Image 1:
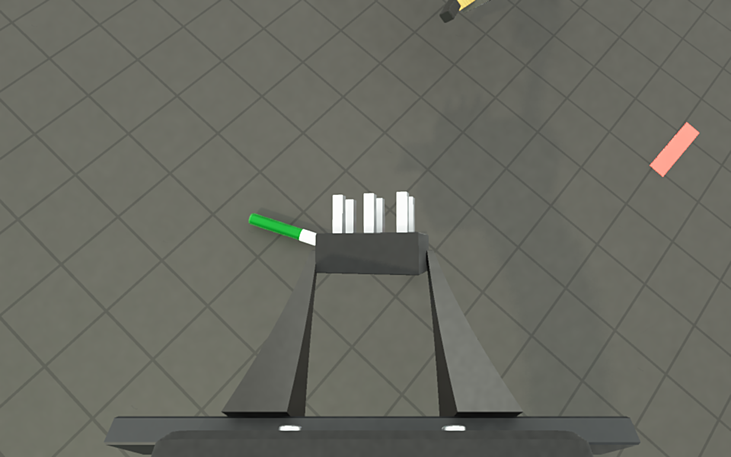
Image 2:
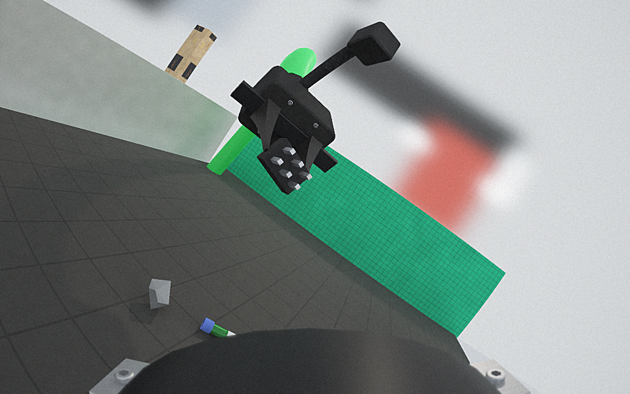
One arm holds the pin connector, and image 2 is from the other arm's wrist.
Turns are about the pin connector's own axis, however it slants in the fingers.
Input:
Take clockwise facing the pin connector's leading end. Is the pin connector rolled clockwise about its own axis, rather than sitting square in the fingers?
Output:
Yes
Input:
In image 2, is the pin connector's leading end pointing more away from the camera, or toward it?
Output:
Toward
